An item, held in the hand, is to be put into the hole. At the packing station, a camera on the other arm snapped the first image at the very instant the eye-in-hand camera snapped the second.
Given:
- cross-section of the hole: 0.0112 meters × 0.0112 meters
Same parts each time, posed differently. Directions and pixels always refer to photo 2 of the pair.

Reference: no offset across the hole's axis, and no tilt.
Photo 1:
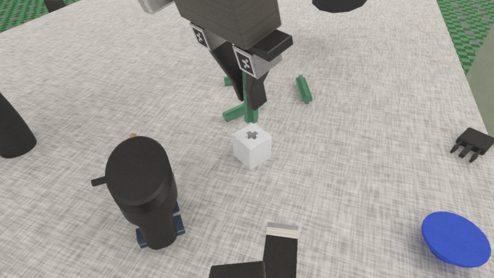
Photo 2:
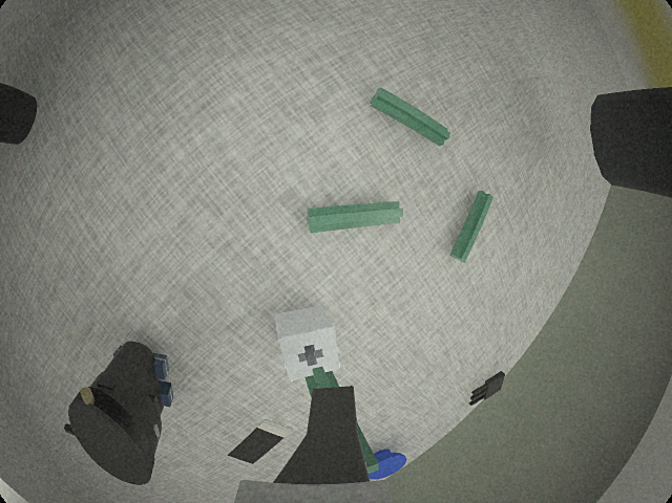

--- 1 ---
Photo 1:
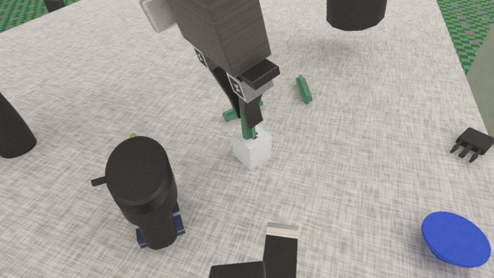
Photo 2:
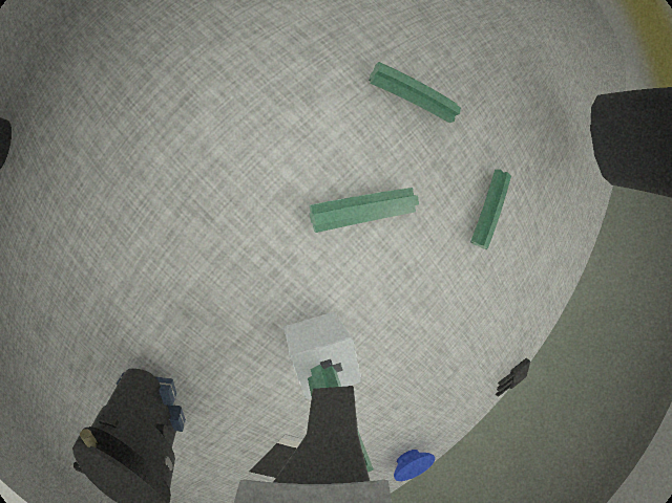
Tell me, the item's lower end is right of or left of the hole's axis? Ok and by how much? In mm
left, 2.9 mm

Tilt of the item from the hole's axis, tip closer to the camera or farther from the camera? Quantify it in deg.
closer, 1°

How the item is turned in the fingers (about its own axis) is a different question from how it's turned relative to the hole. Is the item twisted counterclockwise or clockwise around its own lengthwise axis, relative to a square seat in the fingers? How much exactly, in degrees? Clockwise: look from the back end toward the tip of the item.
counterclockwise, 22°
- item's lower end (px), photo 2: (322, 375)
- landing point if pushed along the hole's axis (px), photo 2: (321, 373)
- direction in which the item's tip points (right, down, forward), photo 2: [-0.21, -0.23, 0.95]

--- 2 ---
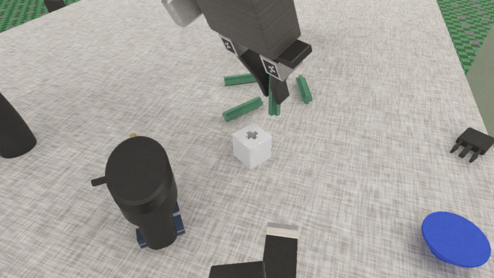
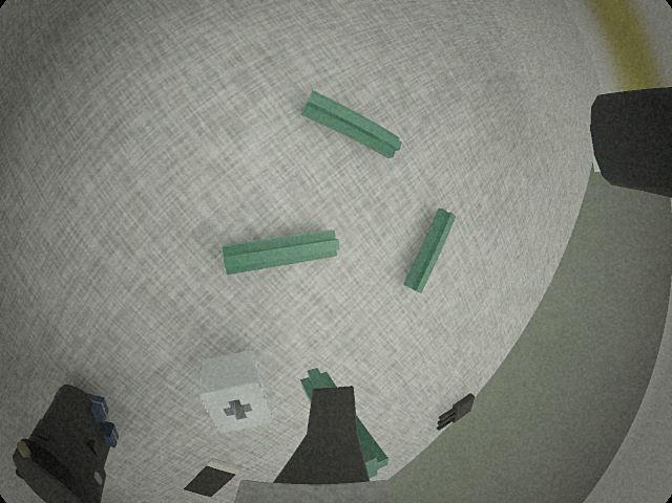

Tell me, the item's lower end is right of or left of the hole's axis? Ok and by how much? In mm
right, 32.9 mm

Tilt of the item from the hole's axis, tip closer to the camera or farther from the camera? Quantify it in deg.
0°

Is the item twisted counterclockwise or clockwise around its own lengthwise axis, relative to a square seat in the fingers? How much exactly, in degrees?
0°
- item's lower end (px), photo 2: (314, 379)
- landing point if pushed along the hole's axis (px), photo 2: (312, 375)
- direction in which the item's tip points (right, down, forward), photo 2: [-0.38, -0.17, 0.91]

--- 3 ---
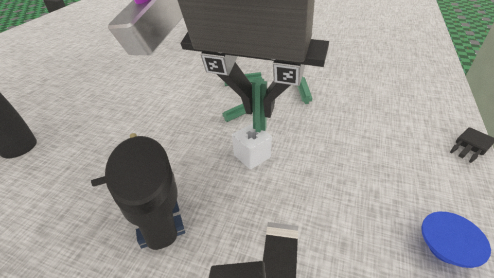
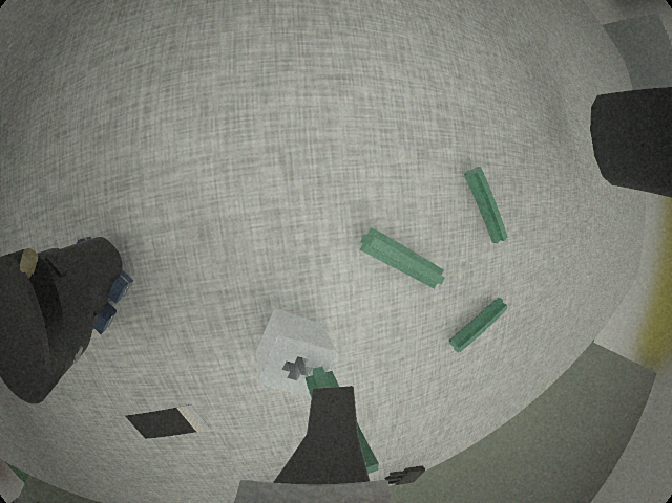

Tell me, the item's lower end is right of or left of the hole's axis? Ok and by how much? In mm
right, 7.0 mm

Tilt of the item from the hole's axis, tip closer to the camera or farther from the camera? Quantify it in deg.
0°

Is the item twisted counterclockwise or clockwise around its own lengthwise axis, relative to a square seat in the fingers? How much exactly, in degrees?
0°
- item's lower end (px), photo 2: (319, 377)
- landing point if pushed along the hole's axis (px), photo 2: (317, 373)
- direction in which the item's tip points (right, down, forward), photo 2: [-0.28, -0.19, 0.94]
